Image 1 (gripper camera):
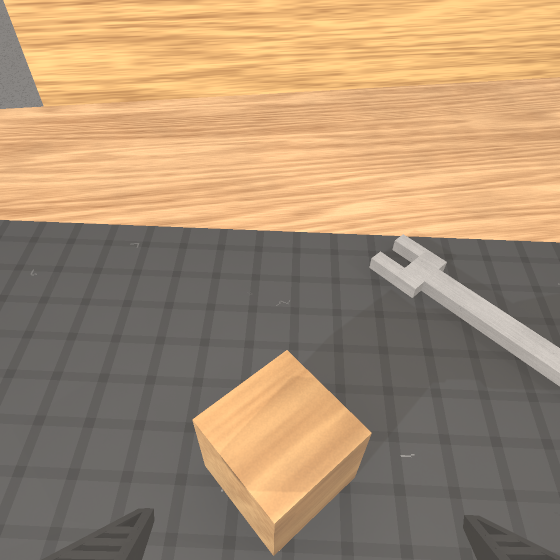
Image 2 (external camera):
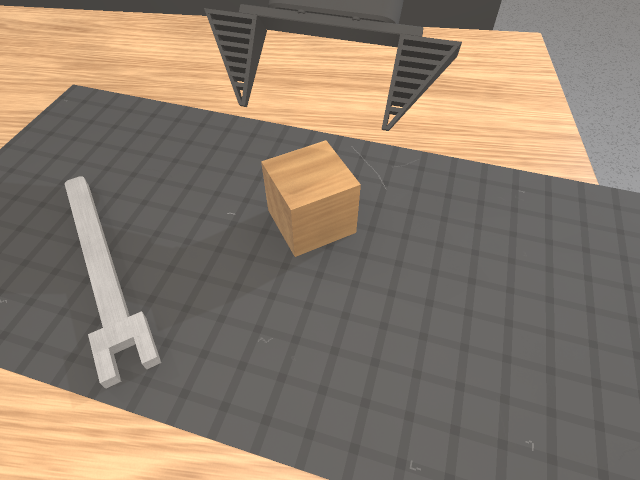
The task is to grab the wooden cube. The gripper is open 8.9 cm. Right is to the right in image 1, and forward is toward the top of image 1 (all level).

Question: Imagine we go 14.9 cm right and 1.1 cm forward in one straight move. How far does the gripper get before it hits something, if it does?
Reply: All the way
